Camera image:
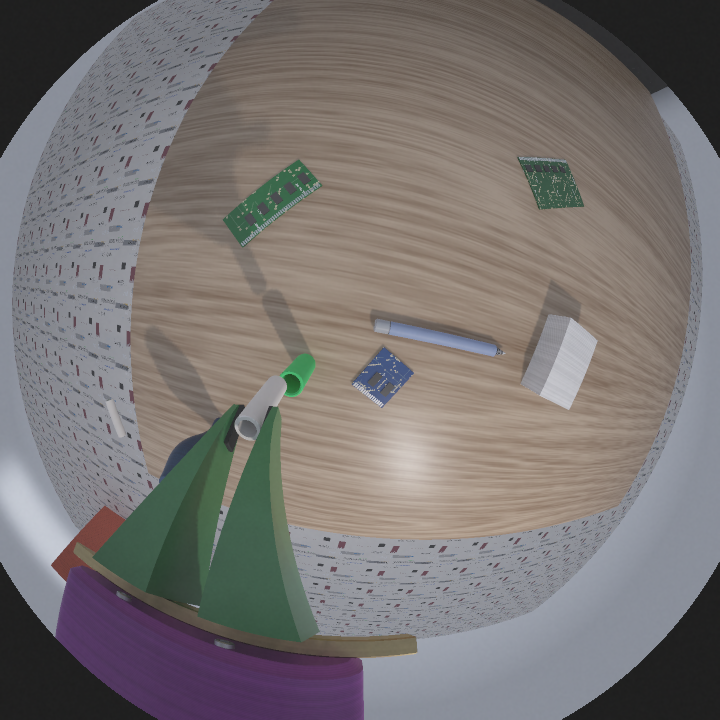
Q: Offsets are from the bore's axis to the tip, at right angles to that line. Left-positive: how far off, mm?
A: 6.1 mm
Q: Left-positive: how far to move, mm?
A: -6.1 mm
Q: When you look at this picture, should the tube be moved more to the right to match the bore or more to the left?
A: right
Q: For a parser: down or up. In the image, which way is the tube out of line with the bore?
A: up
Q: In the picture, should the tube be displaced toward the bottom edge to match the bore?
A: Yes
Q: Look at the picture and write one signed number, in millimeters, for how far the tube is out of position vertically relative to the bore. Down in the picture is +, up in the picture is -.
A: -2.2 mm
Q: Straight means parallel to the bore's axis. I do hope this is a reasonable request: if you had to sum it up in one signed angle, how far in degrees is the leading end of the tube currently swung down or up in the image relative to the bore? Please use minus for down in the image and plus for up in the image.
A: +3°
